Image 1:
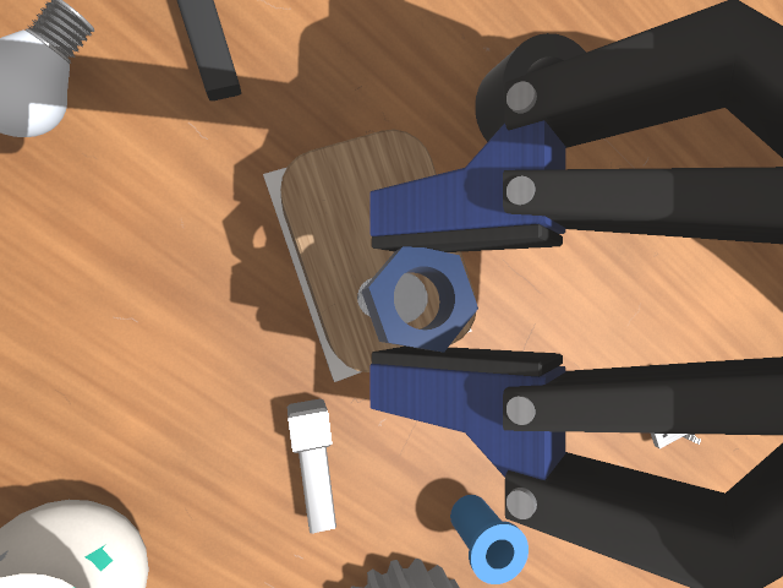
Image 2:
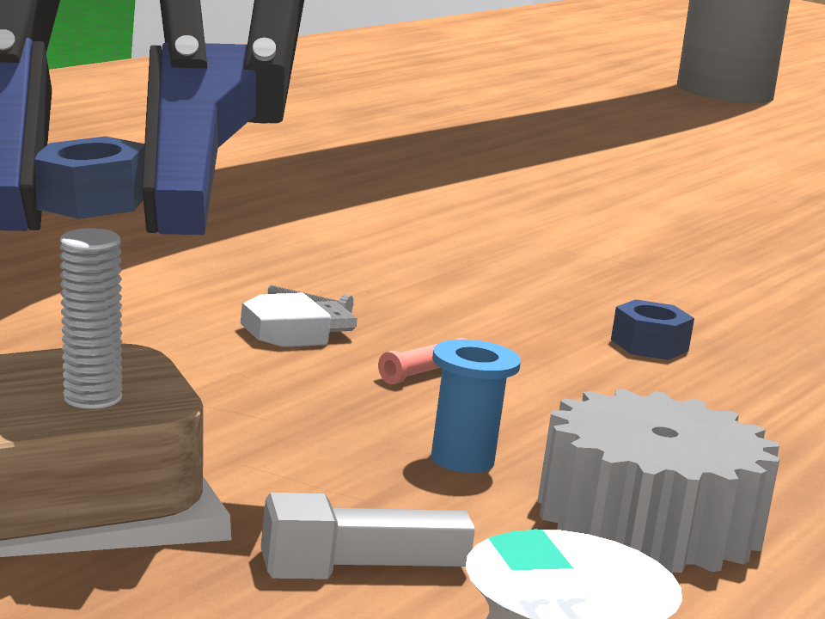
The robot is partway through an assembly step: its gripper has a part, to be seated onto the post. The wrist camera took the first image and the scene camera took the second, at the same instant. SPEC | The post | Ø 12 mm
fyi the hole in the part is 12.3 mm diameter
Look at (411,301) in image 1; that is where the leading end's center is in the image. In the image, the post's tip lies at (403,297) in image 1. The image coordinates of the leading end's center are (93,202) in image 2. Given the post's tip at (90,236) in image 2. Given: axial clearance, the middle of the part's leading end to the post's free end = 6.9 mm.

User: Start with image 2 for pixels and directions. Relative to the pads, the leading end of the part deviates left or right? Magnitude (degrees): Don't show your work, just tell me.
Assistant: right, 4°
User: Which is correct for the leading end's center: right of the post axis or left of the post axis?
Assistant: right
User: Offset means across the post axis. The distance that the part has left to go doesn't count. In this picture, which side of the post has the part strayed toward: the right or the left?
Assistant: It has strayed toward the right.
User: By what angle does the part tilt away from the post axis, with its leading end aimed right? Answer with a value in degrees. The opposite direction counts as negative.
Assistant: 4
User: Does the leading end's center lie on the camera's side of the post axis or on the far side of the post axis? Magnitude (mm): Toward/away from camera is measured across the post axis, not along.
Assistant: far side, 0.3 mm
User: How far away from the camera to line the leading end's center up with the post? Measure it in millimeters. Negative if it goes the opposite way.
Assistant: -0.3
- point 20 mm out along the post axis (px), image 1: (427,297)
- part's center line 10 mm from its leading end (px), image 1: (424,298)
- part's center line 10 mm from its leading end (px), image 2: (89,152)
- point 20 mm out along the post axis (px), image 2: (88,136)
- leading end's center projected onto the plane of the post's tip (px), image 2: (94,236)
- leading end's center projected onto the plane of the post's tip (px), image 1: (404,301)
